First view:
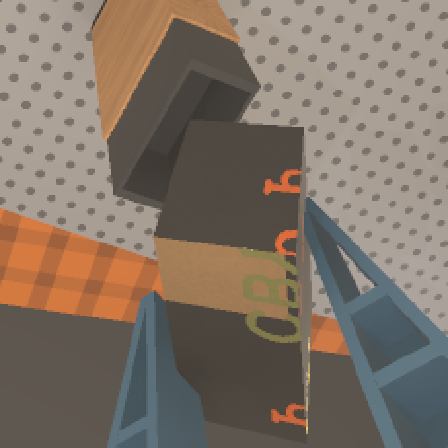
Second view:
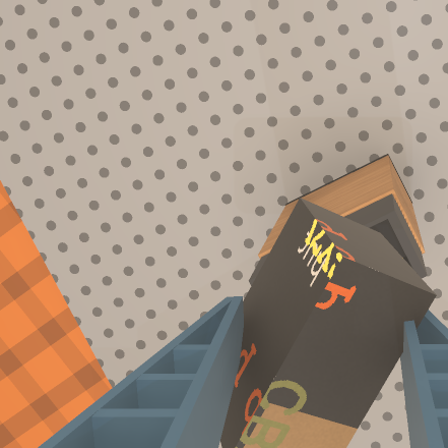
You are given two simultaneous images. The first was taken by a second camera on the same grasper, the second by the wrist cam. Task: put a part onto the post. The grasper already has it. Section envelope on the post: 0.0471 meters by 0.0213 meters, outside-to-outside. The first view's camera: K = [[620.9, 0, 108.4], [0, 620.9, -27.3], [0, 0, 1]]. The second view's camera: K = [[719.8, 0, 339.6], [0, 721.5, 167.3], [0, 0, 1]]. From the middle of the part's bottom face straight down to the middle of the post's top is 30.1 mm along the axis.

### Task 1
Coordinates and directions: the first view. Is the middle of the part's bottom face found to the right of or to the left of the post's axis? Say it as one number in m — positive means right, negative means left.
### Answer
0.0103
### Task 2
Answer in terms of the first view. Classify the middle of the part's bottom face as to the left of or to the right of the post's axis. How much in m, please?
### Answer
right, 0.0103 m
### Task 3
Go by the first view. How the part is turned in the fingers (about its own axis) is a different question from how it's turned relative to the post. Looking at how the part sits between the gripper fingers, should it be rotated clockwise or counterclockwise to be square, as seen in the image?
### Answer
Counterclockwise
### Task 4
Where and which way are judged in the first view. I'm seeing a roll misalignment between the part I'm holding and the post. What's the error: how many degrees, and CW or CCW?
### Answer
34.3° CCW
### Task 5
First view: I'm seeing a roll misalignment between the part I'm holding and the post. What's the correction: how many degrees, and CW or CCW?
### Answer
34.3° CW
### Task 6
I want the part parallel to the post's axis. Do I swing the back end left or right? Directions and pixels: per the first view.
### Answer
right
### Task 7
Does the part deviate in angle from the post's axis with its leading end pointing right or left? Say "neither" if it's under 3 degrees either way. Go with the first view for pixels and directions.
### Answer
right
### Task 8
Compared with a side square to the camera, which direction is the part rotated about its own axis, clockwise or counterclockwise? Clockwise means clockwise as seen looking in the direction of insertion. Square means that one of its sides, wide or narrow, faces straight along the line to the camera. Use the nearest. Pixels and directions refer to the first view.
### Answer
counterclockwise
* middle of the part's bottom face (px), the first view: (253, 210)
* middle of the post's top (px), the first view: (185, 142)
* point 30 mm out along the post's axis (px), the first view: (210, 223)
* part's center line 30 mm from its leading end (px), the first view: (235, 331)
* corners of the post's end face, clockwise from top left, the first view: (191, 58), (261, 86), (179, 216), (113, 195)
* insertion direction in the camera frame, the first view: [-0.07, -0.37, 0.93]
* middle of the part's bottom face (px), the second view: (292, 301)
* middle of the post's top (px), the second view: (337, 278)
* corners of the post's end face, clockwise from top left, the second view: (248, 280), (394, 210), (427, 275), (282, 343)
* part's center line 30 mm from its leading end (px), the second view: (328, 370)
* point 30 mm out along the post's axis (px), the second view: (331, 316)
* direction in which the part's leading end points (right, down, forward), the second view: [-0.31, -0.32, 0.90]
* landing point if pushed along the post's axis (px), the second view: (304, 265)
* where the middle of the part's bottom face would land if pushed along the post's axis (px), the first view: (221, 131)
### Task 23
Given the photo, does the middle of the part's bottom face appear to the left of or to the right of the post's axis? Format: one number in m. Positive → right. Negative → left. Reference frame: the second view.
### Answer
-0.0102
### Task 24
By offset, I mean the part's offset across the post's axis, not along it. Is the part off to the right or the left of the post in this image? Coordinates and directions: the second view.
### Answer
The left
